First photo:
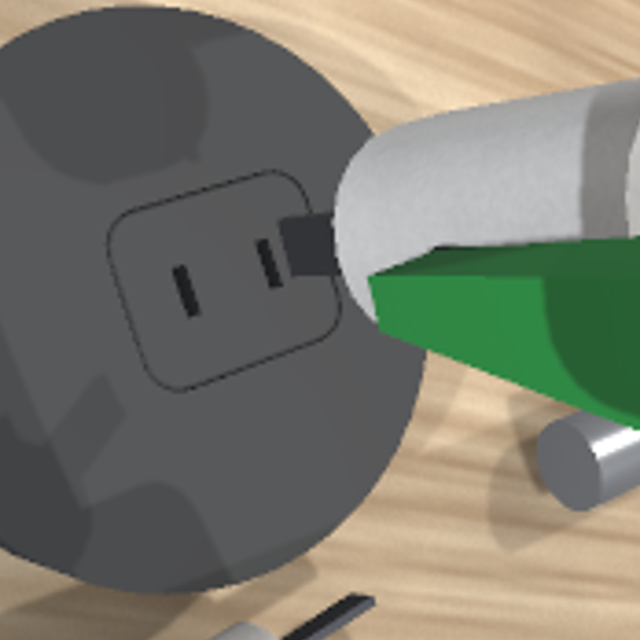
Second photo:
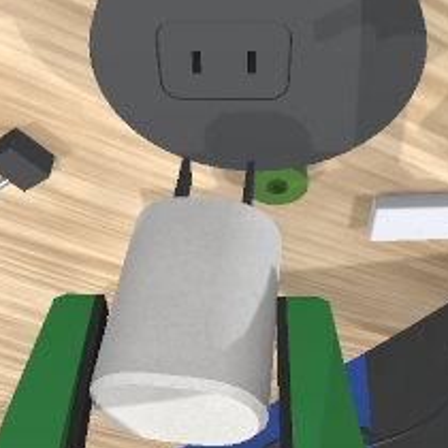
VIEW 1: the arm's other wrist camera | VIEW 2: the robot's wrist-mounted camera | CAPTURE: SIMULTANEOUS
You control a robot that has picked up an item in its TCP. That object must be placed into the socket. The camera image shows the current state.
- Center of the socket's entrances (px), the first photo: [228, 277]
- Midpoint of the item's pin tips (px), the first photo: [333, 230]
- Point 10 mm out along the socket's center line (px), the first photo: [259, 266]
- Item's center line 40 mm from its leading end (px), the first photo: [608, 209]
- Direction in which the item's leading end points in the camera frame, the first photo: [-0.66, 0.02, 0.75]
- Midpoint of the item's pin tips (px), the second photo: [219, 170]
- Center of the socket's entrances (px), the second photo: [224, 62]
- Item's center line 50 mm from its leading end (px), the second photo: [181, 391]
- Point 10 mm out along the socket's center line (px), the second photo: [222, 93]
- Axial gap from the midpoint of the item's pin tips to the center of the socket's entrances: 30.8 mm
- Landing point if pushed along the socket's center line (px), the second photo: [224, 65]
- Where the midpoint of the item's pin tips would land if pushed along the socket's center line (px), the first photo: [225, 270]

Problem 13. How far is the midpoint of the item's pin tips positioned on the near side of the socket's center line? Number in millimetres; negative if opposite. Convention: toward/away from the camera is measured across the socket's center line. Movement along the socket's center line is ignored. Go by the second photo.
-0.9

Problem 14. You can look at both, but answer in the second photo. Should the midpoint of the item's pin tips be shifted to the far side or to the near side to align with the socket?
Near side

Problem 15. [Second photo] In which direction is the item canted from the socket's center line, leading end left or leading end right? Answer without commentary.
Right

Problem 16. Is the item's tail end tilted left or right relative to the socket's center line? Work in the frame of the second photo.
Left

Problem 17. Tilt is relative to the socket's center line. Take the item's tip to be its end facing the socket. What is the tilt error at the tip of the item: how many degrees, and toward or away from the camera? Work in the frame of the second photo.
8.7° away from the camera

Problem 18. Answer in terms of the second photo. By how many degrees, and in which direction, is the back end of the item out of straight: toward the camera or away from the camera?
8.7°, toward the camera

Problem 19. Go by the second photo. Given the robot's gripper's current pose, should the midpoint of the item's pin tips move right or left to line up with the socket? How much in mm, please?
Left, 0.1 mm
